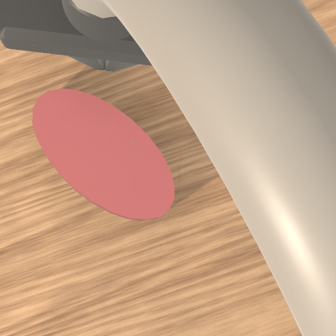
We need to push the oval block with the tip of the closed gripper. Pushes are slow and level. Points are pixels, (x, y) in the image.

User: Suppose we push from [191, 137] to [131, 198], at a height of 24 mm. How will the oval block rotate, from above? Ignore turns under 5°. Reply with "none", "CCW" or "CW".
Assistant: CW
